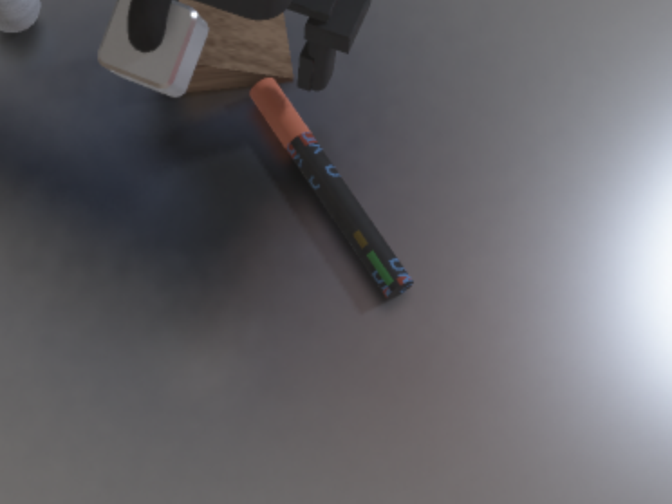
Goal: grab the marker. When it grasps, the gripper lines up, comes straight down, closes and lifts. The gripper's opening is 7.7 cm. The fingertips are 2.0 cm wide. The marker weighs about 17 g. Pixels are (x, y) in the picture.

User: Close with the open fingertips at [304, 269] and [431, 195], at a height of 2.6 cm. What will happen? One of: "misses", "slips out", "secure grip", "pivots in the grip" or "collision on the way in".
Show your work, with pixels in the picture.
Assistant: Way in: clear.
Between the pads: nothing. They close 1.0 cm short of it.
Answer: misses
